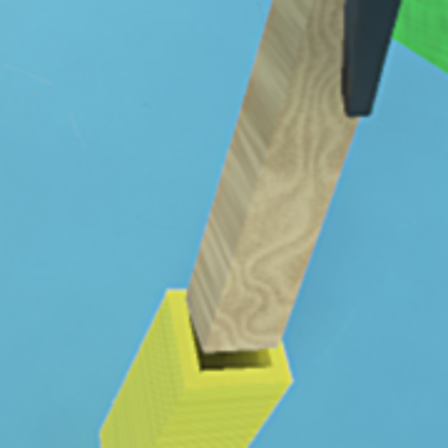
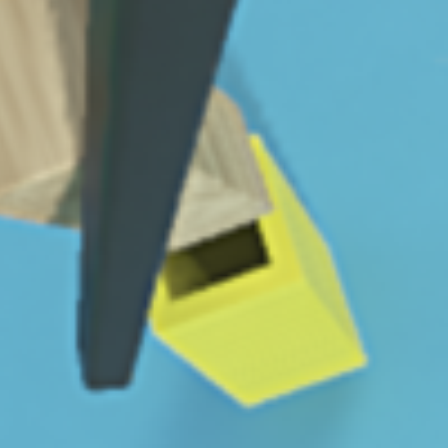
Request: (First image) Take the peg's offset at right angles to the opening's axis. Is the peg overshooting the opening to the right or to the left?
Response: left
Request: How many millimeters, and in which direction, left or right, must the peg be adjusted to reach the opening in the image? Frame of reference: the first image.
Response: 0.9 mm, right
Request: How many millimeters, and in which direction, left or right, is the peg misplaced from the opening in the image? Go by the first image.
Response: 0.9 mm, left
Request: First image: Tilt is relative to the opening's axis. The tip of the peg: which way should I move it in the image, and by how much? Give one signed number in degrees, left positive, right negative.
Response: 10°
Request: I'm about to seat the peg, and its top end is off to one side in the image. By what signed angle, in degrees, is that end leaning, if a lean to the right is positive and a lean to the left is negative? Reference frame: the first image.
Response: -10°
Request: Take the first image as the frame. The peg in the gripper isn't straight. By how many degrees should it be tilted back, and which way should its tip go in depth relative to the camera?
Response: 12°, tip away from the camera
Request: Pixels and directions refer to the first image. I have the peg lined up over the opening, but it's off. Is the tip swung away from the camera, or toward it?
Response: Toward the camera.
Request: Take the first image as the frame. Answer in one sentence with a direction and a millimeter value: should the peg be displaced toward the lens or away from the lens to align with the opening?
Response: It should be displaced 4.9 mm away from the lens.
